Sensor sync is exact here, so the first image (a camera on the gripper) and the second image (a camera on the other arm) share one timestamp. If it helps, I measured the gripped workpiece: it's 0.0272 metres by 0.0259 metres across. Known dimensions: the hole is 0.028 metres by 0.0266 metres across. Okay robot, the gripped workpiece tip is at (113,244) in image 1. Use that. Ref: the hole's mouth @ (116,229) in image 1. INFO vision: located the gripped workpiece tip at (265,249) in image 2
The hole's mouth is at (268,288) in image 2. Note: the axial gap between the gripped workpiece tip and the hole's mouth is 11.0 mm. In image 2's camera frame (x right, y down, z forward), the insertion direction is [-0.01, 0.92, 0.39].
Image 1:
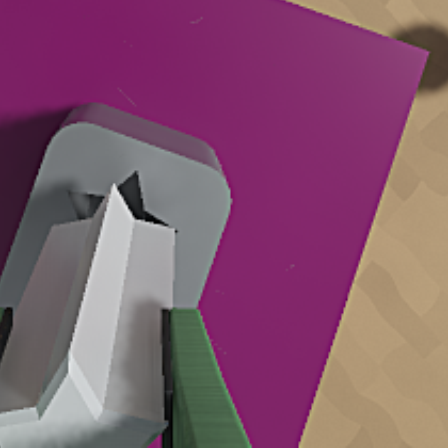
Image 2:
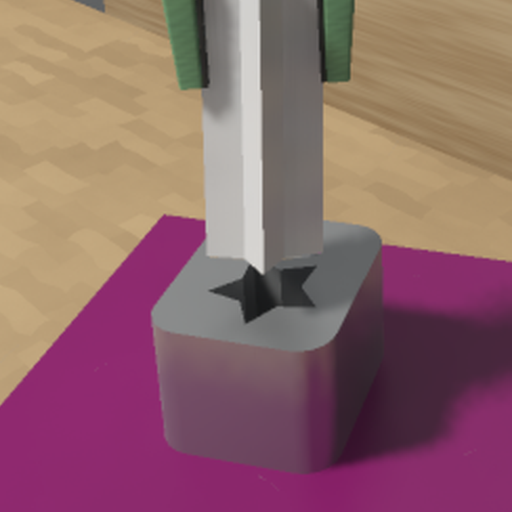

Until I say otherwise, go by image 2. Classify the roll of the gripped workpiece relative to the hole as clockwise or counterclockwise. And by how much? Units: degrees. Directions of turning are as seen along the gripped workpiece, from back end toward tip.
Counterclockwise, 19 degrees
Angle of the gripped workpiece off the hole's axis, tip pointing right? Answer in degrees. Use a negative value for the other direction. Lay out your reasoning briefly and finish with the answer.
Tip at (265,249)
50 mm back along its center line: (263,53)
If it were straight, that would be at (253,61)
The difference has a component of 10.1 px right
At about 4.47 px/mm, that's 10.1 / 4.47 = 2.3 mm
Its back end leans asin(2.3 / 50) = 3° that way, so its tip points left
=> -3
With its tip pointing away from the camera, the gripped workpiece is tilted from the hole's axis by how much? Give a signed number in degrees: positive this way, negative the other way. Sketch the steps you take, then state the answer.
Tip at (265,249)
50 mm back along its center line: (263,53)
If it were straight, that would be at (253,61)
The difference has a component of 8.6 px farther from the camera
At about 1.8 px/mm, that's 8.6 / 1.8 = 4.8 mm
Its back end leans asin(4.8 / 50) = 6° that way, so its tip points closer to the camera
=> -6
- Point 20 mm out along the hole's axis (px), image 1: (112,256)
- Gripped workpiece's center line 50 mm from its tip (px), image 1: (87,369)
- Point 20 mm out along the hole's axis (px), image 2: (263,218)
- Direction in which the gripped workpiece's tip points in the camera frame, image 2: [-0.03, 0.96, 0.29]
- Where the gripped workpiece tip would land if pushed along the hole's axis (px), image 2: (268,287)
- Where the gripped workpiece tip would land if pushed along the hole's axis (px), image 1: (115,230)
